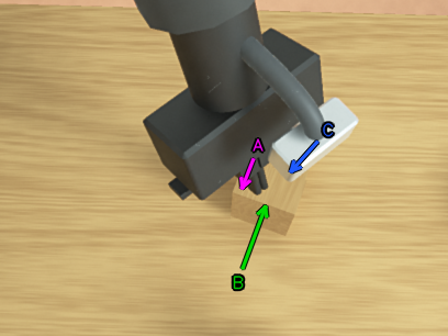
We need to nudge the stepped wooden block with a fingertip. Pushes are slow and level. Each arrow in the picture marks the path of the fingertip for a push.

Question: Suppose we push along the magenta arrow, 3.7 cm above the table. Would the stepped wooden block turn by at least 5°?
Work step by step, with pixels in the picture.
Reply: The push goes from [253, 159] to [242, 187].
In the picture, it goes mostly down.
The center of mass is at [269, 192]. Projected to the push's height, it's at [270, 188].
The push's line passes left of the center of mass.
Pushing down, left of the center of mass, turns it counterclockwise.
Answer: Yes.
